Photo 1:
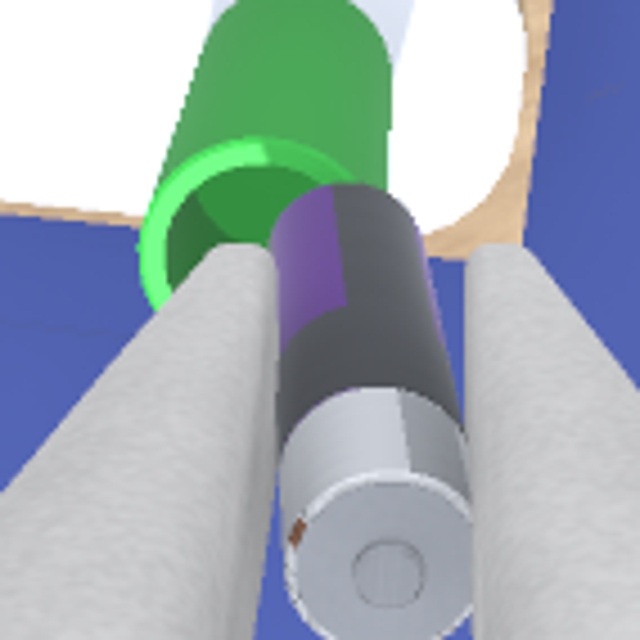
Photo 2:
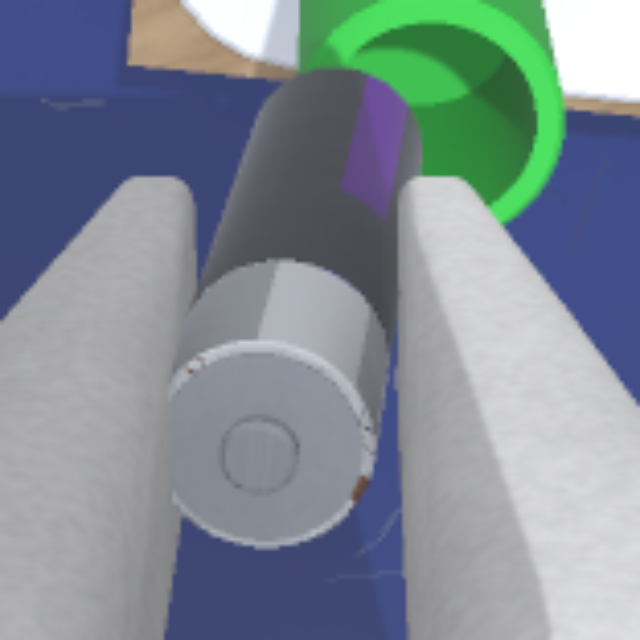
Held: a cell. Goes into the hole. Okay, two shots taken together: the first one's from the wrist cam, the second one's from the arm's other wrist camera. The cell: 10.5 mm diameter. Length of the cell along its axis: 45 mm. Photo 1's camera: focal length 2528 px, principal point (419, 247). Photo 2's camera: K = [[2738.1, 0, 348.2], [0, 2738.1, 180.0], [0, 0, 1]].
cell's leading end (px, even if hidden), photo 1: (345, 253)
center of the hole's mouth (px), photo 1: (261, 258)
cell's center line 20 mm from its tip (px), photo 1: (362, 375)
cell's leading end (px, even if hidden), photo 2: (337, 146)
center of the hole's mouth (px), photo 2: (429, 124)
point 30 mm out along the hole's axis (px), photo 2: (445, 330)
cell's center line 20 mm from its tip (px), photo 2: (307, 263)
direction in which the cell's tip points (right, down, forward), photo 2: [0.08, -0.33, 0.94]
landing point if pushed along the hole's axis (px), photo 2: (337, 137)
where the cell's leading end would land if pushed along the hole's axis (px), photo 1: (346, 246)
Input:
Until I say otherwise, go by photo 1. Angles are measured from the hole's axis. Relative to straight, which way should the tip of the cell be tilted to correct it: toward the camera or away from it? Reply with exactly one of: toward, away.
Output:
away
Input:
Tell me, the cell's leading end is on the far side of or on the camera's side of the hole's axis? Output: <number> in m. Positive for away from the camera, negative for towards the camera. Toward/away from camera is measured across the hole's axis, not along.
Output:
-0.002
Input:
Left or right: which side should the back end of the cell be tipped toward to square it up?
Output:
Left
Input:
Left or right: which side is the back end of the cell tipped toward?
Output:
Right
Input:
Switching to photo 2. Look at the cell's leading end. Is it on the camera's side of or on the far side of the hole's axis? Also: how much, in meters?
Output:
far side, 0.001 m
